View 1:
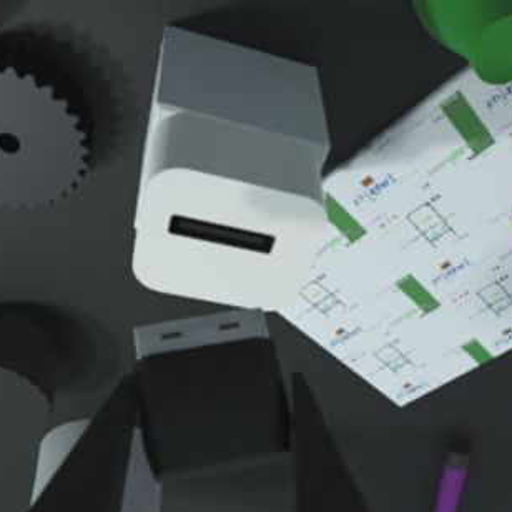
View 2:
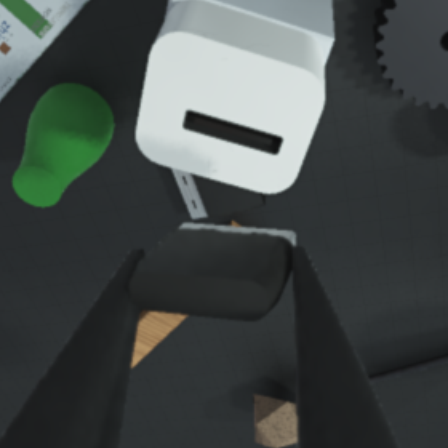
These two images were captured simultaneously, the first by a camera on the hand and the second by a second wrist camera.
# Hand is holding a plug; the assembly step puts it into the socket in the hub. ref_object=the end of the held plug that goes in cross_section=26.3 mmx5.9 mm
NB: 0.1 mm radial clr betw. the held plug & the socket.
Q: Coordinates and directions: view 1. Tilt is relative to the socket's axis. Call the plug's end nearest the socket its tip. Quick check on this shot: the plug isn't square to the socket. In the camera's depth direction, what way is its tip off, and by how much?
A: Toward the camera, 17°
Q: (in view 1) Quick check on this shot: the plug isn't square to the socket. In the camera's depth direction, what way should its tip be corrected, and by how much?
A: Away from the camera, 17°
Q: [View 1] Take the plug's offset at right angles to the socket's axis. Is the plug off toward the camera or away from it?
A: toward
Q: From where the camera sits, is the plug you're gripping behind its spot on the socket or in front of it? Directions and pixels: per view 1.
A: In front
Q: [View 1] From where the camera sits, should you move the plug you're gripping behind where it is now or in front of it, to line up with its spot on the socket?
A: Behind
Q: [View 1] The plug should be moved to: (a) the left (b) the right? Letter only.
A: b
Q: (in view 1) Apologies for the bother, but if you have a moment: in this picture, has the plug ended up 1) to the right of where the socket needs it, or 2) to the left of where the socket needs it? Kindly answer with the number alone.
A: 2
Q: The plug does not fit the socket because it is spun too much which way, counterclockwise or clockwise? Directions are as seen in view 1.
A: counterclockwise
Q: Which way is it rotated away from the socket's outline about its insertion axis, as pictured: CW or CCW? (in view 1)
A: CCW
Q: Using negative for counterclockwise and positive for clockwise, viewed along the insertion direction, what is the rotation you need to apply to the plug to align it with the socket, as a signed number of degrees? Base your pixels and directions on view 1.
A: +18°
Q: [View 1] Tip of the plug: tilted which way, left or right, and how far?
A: 10° to the left
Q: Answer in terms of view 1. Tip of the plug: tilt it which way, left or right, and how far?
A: 10° to the right
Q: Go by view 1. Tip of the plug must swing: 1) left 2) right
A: 2
